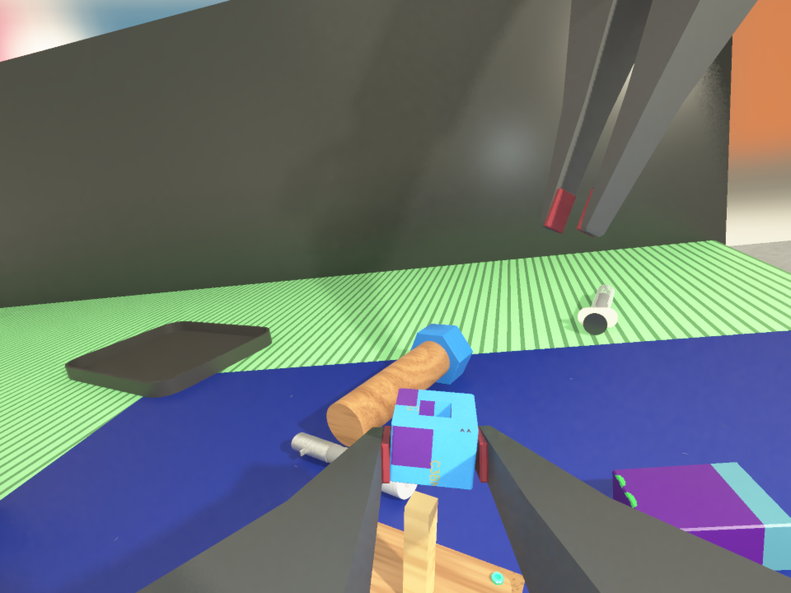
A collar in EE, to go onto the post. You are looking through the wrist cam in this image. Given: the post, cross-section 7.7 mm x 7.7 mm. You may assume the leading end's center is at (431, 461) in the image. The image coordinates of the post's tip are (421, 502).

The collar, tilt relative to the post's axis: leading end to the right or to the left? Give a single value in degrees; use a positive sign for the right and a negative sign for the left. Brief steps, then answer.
Leading end at (431, 461)
10 mm back along its center line: (433, 429)
If it were straight, that would be at (432, 431)
The difference has a component of 1.1 px to the right
At about 3.71 px/mm, that's 1.1 / 3.71 = 0.3 mm
Its rear end leans asin(0.3 / 10) = 2° that way, so its leading end points to the left
=> -2

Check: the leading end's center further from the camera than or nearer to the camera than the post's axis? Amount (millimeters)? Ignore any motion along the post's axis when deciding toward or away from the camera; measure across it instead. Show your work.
Leading end at (431, 461), post at (421, 502)
Gap along the axis ≈ 18.4 mm
Pushed straight on, it lands at (429, 514)
Its miss has a component of 11.4 px nearer to the camera
Scale that way ≈ 2.53 px/mm
Offset = 11.4 / 2.53 = 4.5 mm
=> Nearer, 4.5 mm

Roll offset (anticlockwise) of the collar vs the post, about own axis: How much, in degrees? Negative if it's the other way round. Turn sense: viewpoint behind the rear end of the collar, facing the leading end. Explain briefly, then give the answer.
Across its leading end, its midline runs from (392, 458) to (470, 465)
Matched to the post, that would run from (396, 451) to (469, 473)
So it's rolled about 19° anticlockwise
=> 19

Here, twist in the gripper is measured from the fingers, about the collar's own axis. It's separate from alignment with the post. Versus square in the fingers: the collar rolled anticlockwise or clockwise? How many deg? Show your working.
Across its leading end, its midline runs from (392, 458) to (470, 465)
Square in the fingers, that would run from (392, 459) to (470, 463)
So it's rolled about 5° clockwise
=> Clockwise, 5°
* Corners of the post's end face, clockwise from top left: (414, 490), (438, 498), (428, 515), (404, 507)
